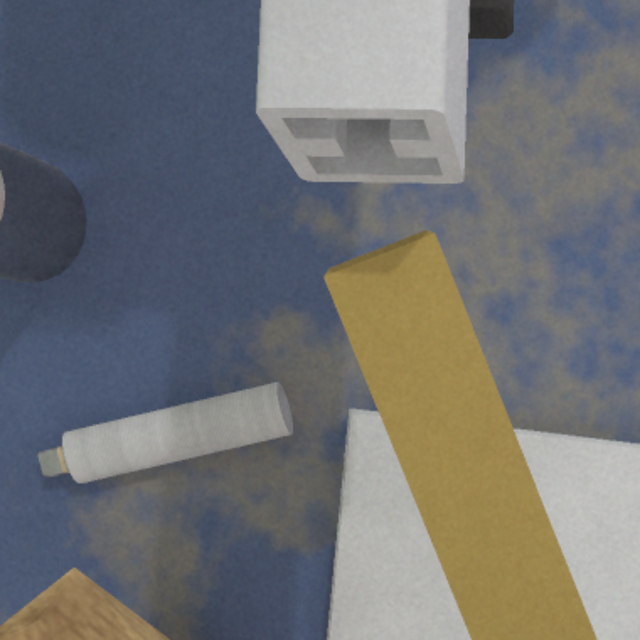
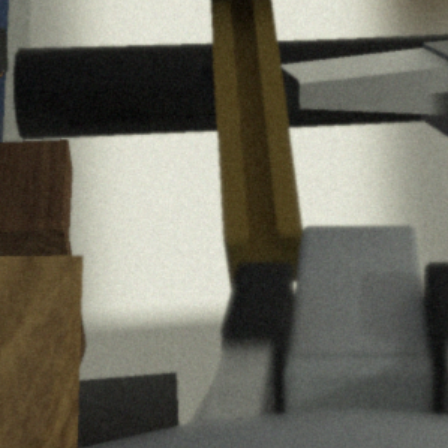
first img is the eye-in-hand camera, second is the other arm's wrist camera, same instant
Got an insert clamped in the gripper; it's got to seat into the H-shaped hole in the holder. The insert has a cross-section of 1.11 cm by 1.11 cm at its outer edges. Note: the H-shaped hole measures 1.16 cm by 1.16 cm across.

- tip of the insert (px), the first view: (384, 258)
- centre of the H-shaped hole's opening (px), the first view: (367, 148)
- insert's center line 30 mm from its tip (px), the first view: (499, 544)
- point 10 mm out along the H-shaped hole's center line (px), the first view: (362, 262)
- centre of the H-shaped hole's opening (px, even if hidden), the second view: (359, 276)
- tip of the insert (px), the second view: (266, 263)
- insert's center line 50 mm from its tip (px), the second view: (245, 48)
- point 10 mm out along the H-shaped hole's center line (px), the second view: (359, 244)
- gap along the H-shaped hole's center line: 5 mm
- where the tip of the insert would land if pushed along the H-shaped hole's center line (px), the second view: (262, 281)
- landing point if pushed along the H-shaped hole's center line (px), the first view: (386, 204)
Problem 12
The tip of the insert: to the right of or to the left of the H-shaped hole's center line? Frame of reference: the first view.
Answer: right
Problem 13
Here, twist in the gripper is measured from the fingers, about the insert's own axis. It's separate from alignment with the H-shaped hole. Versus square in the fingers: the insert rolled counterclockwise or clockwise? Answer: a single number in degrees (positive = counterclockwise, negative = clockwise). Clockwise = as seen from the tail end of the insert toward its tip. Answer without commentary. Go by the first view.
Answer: -4
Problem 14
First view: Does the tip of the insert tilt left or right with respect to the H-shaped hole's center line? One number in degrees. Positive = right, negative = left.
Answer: -24
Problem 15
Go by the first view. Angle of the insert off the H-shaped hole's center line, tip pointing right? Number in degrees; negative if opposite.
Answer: -24
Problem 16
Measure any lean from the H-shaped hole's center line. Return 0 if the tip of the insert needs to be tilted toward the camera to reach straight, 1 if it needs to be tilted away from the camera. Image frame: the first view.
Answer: 1
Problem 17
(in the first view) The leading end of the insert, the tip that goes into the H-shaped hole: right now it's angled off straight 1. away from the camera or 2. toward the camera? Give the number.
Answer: 2
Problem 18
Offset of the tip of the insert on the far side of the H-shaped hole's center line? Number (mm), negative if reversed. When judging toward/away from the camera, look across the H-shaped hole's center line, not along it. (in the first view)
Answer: 13
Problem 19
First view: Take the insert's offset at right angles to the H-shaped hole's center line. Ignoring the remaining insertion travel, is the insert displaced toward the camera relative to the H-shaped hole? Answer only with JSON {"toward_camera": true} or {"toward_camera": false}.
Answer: {"toward_camera": false}
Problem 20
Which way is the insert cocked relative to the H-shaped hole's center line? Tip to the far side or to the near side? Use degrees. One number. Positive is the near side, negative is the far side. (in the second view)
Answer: -22
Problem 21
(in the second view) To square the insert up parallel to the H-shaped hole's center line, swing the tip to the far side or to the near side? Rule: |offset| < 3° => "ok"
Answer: near side
